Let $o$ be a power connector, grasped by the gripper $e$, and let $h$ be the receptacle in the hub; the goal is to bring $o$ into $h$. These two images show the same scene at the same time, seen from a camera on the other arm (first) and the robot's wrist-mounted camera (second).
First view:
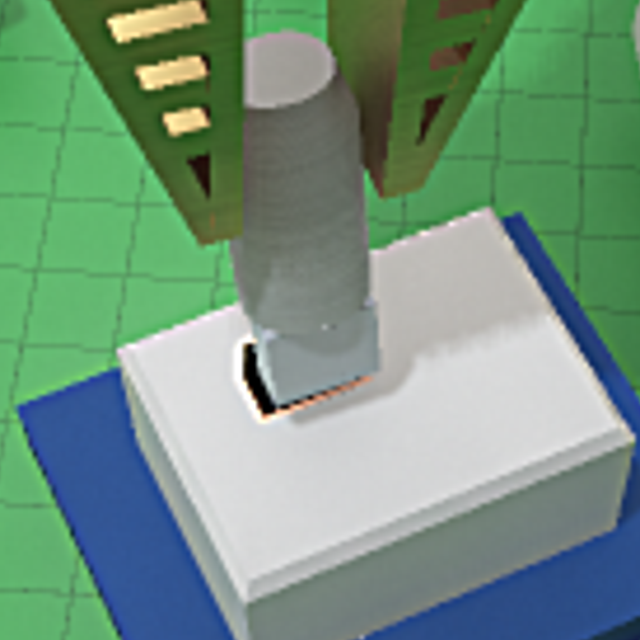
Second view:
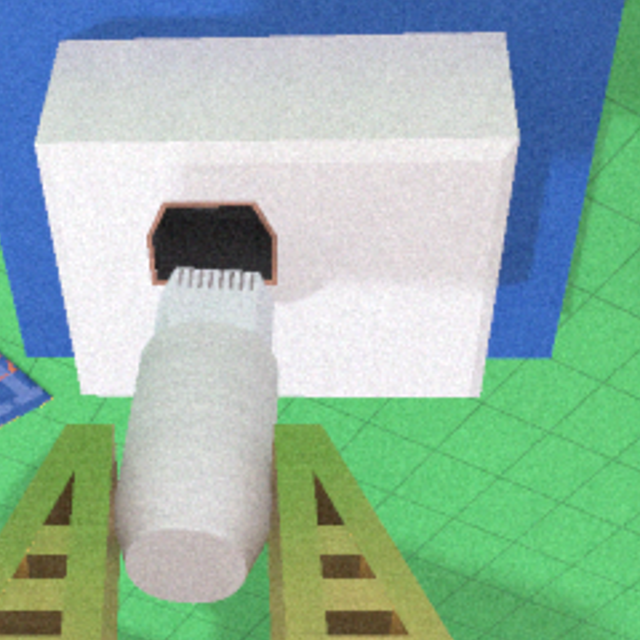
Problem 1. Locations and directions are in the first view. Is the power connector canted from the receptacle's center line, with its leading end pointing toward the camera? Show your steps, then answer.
If it were straight, the power connector would be seen about 37° from end-on
It's seen about 42° from end-on
Its rear end leans 42 - 37 = 5° away from the camera, so its leading end points toward the camera
Answer: Yes
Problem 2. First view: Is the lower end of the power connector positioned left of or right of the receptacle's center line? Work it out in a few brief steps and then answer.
Leading end at (313, 359), receptacle at (296, 364)
Gap along the axis ≈ 6.0 mm
Pushed straight in, it lands at (315, 388)
Its miss has a component of 17.9 px right
Scale that way ≈ 7.88 px/mm
Offset = 17.9 / 7.88 = 2.3 mm
Answer: Right
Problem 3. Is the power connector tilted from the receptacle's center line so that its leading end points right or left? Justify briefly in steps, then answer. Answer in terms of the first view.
Leading end at (313, 359)
30 mm back along its center line: (289, 165)
If it were straight, that would be at (302, 184)
The difference has a component of 11.8 px left
At about 9.35 px/mm, that's 11.8 / 9.35 = 1.3 mm
Its rear end leans asin(1.3 / 30) = 2° that way, so its leading end points right
Answer: Right
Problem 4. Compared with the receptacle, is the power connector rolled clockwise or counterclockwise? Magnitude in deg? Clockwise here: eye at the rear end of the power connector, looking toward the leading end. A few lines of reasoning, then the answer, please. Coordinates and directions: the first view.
Across its leading end, its midline runs from (261, 377) to (365, 341)
Matched to the receptacle, that would run from (263, 379) to (364, 339)
So it's rolled about 4° clockwise
Answer: Clockwise, 4°
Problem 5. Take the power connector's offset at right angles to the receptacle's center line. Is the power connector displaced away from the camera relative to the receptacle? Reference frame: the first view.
No
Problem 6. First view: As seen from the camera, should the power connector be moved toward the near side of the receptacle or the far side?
far
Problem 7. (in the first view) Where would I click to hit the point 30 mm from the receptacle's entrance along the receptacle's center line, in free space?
(282, 196)
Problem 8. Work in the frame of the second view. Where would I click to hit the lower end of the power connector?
(216, 306)
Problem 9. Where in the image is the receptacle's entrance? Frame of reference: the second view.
(211, 244)
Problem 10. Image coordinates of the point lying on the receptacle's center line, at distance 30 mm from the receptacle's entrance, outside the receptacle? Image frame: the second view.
(193, 429)
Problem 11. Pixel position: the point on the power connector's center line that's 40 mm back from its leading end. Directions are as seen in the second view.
(187, 551)
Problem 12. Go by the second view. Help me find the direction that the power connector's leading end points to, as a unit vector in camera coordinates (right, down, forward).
[0.08, -0.72, 0.69]
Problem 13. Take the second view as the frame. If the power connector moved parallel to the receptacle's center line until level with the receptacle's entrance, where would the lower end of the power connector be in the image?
(219, 273)
